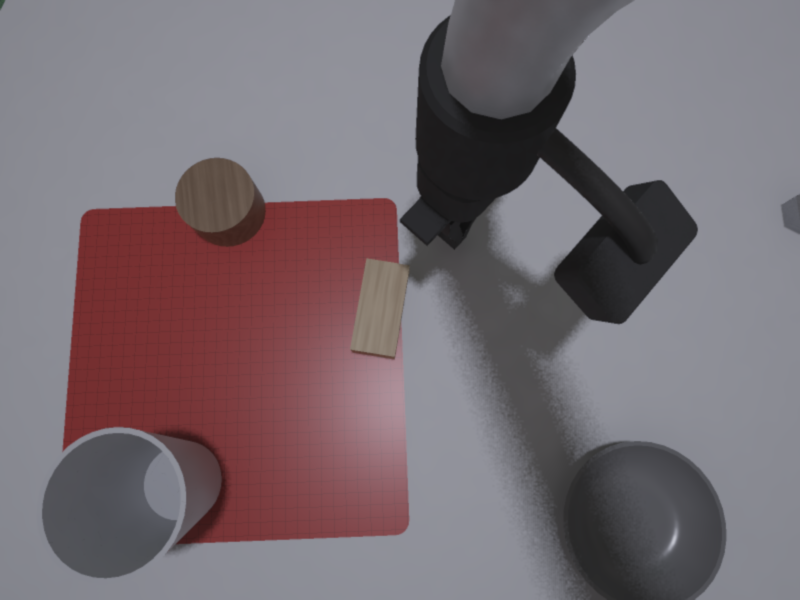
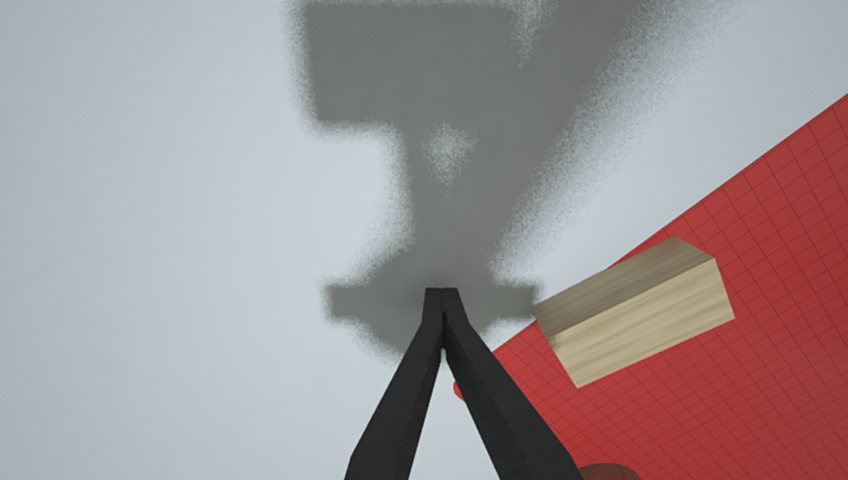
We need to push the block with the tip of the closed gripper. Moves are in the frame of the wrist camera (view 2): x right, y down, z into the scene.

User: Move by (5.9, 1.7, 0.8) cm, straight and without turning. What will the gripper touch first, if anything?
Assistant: The block
